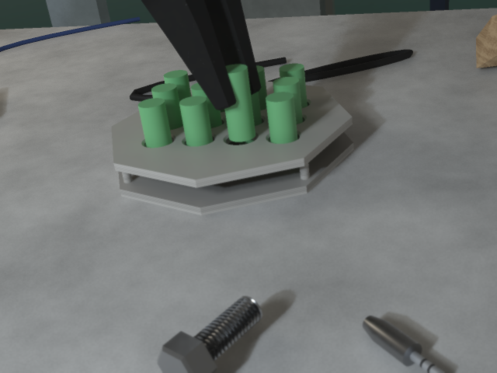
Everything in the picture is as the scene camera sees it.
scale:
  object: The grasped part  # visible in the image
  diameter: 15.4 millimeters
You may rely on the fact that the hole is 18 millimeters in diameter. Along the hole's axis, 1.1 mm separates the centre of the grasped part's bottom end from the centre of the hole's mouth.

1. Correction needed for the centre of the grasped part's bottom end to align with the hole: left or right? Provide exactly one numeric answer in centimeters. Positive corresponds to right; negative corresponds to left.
-0.09

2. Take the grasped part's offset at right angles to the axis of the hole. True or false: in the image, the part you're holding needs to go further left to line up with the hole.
True

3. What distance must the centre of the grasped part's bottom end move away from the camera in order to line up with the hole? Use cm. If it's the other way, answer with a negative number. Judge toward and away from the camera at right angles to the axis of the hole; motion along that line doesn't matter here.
0.08

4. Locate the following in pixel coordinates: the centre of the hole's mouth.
(240, 137)

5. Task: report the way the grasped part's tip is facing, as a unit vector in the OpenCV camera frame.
[0.12, 0.88, 0.46]

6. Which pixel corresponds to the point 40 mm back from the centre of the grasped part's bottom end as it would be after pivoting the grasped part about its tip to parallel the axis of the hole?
(233, 69)

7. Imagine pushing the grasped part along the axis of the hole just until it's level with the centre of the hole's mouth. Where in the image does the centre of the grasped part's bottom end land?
(242, 138)

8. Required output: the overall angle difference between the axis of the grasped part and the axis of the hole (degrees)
0.2 deg
